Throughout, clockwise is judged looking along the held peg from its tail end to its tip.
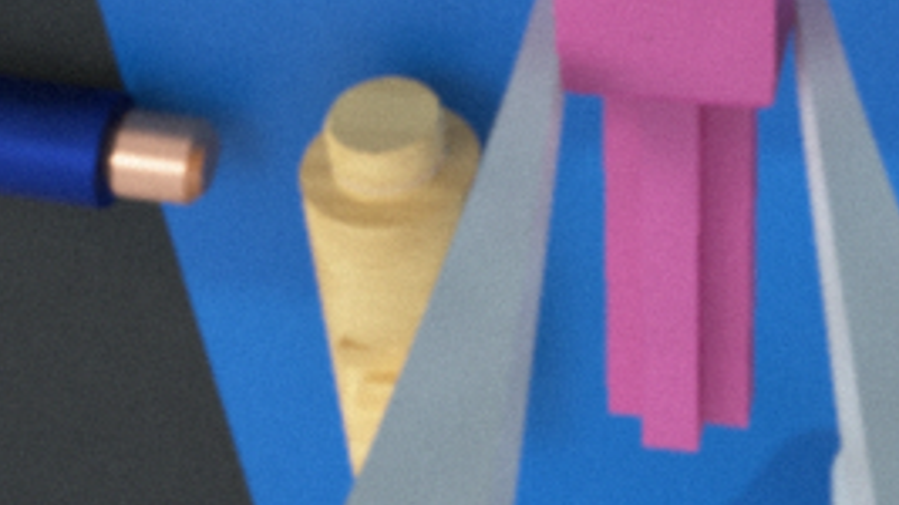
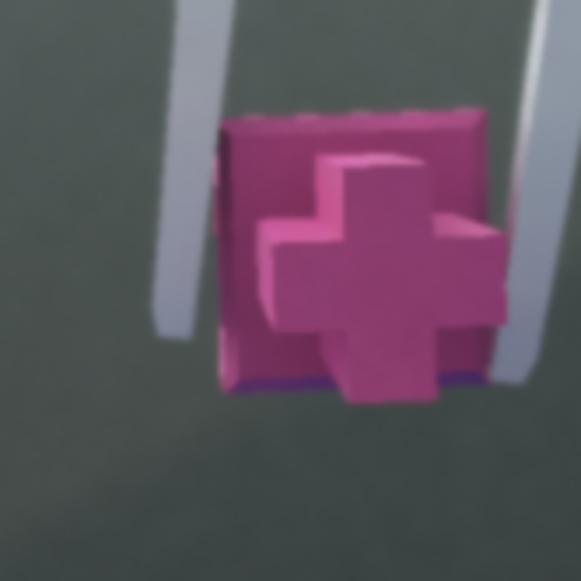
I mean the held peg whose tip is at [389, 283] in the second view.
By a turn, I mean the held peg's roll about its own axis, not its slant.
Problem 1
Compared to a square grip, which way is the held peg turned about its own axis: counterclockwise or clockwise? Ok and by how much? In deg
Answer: Clockwise, 9.6°

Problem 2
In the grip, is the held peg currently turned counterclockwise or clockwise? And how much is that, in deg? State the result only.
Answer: Clockwise, 9.6°
